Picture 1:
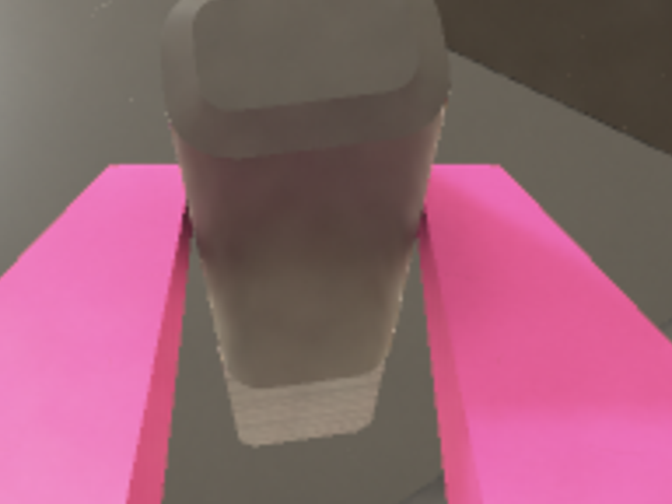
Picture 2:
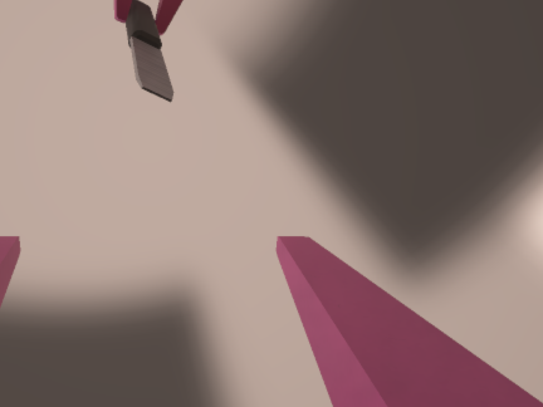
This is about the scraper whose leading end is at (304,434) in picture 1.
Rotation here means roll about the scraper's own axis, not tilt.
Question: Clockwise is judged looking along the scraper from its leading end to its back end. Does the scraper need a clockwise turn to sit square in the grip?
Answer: no

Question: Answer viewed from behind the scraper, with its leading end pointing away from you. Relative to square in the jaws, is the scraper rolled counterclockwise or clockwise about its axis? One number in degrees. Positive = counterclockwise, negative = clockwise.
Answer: 8

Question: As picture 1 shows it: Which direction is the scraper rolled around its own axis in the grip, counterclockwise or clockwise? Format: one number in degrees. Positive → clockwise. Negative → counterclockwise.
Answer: -8
